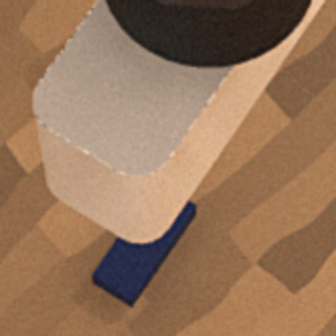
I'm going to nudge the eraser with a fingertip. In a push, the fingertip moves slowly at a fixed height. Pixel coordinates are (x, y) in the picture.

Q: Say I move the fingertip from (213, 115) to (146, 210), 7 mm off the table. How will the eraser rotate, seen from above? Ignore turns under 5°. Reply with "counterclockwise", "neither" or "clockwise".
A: counterclockwise
